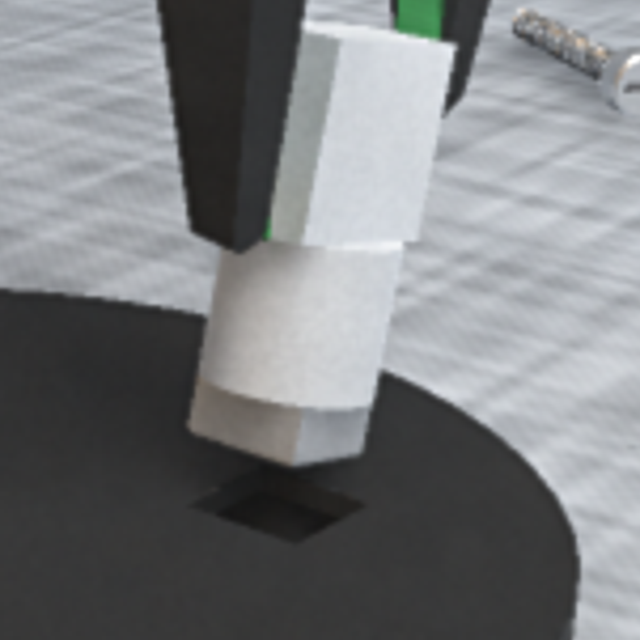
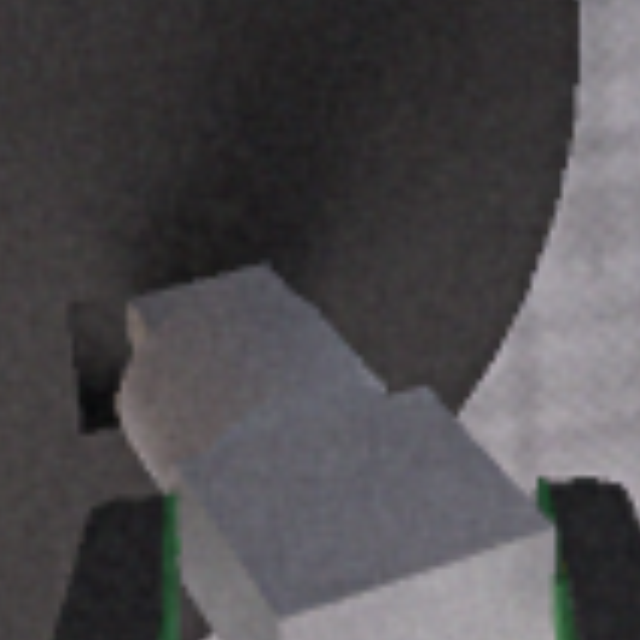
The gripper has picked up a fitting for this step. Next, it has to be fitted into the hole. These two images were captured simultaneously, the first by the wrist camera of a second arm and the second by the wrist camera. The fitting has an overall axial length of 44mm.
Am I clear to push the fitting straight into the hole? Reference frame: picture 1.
No. Swing the fitting's back end 6.7° to the left and 10.2° nearer to the camera, pivoting on its tip. Move the fitting 0.8 mm to the right and 5.5 mm nearer to the camera. Then slide it straight in.

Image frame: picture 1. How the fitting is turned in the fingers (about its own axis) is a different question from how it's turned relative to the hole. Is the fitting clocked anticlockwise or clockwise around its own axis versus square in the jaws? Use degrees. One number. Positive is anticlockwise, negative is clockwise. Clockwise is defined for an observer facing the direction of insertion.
0.7

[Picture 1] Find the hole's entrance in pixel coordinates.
[278, 503]

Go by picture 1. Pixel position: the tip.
[274, 443]

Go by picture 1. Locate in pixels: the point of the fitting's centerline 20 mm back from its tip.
[309, 260]

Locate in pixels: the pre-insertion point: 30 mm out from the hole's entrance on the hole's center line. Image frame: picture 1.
[296, 231]

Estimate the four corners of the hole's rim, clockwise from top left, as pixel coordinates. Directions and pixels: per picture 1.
[185, 504], [262, 465], [370, 502], [295, 543]

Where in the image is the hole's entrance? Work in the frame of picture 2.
[150, 358]

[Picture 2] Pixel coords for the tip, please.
[199, 342]

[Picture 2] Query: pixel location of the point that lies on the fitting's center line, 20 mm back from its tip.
[289, 460]

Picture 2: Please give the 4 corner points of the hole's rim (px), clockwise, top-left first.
[70, 305], [219, 283], [227, 410], [82, 433]

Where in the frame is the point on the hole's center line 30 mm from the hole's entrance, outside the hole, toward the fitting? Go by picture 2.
[204, 560]

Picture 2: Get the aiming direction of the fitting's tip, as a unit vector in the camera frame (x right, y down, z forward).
[-0.41, -0.31, 0.86]

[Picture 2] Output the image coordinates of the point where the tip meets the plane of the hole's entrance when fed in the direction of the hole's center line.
[192, 317]

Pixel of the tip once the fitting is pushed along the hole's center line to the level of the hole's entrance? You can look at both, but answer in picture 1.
[272, 481]

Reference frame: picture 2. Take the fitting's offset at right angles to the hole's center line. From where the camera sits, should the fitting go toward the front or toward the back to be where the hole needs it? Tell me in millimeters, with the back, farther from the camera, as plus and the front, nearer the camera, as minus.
+2.9 mm
